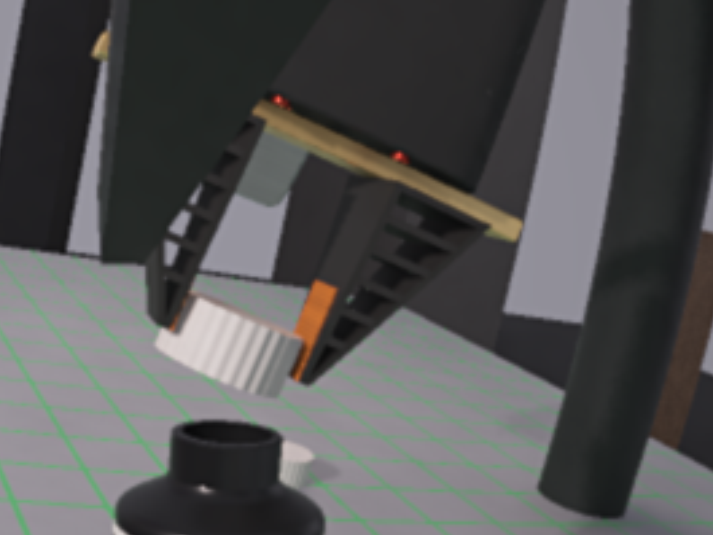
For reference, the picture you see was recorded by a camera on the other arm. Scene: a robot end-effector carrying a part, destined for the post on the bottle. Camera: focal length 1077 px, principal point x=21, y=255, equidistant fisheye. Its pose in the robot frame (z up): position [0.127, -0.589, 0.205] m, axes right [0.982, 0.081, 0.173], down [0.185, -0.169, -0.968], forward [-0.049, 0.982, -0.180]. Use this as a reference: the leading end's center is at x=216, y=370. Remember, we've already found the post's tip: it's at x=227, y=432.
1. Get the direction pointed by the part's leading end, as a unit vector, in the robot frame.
[-0.21, -0.10, -0.97]

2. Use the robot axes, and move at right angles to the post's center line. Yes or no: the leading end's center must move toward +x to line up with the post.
Yes

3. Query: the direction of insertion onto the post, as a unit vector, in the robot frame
[0.14, -0.09, -0.99]

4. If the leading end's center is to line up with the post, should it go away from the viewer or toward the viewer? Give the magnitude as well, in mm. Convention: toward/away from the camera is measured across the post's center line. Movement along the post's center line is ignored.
Hard to tell from this view: somewhere between 8.0 mm toward and 5.0 mm away. I'd look again from closer, or from another side.

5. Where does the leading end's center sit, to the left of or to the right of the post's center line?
Left

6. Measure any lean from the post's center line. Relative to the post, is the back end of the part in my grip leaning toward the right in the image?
Yes

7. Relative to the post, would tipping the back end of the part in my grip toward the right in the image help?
No

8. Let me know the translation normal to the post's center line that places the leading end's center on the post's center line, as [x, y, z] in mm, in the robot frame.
[3.1, -6.5, 1.0]
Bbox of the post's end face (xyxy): [173, 419, 281, 446]
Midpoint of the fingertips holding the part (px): x=227, y=350
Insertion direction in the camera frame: [-0.04, 1.00, 0.09]
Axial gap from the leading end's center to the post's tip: 15.1 mm
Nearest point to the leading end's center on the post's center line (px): x=231, y=375
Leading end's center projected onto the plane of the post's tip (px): x=212, y=425
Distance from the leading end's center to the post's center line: 7.3 mm
